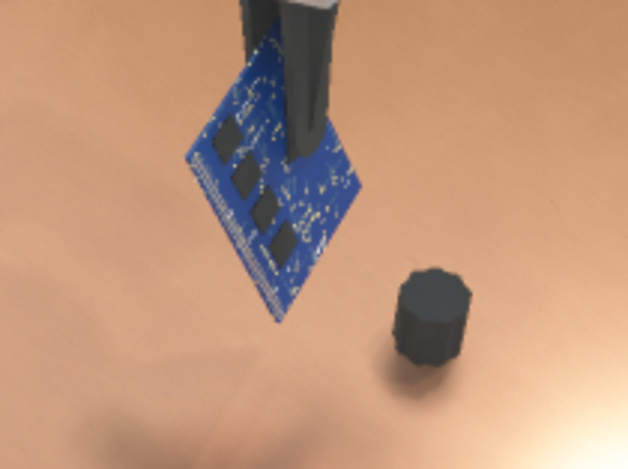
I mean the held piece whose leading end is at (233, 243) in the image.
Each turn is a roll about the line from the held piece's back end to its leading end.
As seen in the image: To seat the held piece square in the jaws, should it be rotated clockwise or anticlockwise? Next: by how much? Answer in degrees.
clockwise, 11.1°
